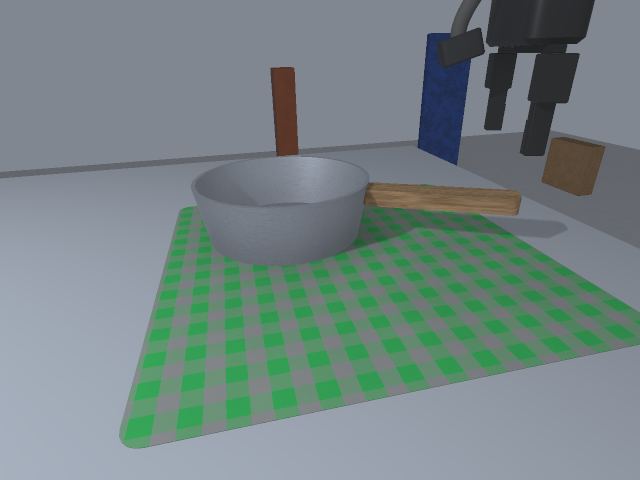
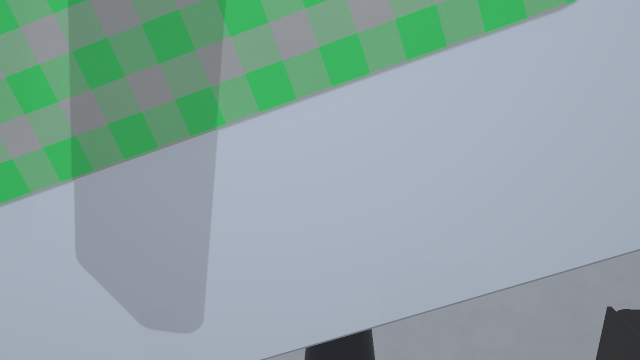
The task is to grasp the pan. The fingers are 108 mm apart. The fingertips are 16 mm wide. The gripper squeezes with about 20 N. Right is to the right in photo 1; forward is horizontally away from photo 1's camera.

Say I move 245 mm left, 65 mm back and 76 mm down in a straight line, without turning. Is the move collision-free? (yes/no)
no
